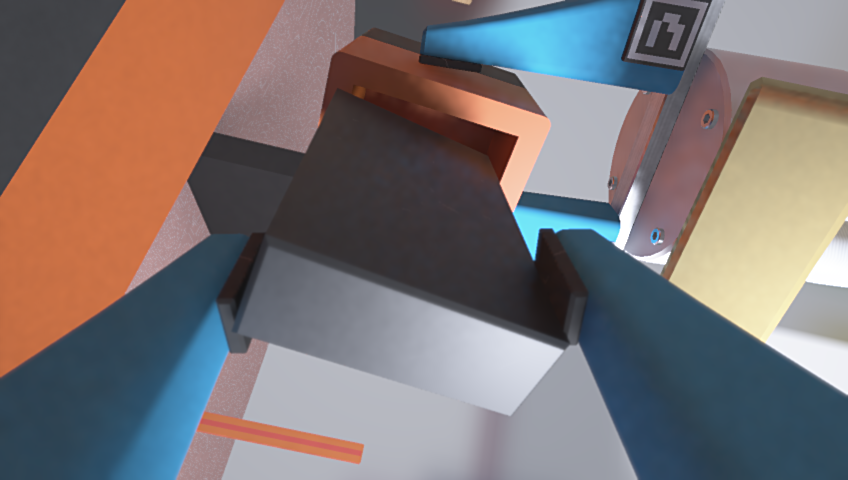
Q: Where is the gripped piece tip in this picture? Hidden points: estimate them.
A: (403, 149)
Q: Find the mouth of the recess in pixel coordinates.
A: (427, 145)
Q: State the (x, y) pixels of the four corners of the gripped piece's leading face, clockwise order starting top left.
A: (339, 91), (483, 156), (458, 200), (320, 142)
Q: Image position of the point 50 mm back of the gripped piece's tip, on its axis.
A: (404, 258)
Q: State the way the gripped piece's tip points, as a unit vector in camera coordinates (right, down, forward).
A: [-0.04, -0.51, 0.86]
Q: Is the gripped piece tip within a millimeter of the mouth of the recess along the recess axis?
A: No
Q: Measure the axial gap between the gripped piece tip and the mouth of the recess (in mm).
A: 4.8 mm
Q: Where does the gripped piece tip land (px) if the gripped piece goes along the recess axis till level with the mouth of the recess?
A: (404, 143)
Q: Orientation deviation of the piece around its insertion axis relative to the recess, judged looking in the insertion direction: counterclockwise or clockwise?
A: clockwise
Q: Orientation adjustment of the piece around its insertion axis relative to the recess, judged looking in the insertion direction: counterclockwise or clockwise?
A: counterclockwise
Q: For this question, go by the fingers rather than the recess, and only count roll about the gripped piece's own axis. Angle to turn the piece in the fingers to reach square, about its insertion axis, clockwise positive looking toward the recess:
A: -25°
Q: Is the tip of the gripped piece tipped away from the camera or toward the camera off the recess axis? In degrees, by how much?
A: Toward, 1 deg
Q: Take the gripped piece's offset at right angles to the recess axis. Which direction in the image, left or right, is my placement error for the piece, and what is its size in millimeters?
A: Left, 5.7 mm
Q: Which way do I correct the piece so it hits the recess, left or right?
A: right
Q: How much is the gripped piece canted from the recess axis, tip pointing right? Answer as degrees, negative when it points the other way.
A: -5
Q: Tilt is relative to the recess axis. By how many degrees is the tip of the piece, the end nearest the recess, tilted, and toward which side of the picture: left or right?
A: 5° to the left
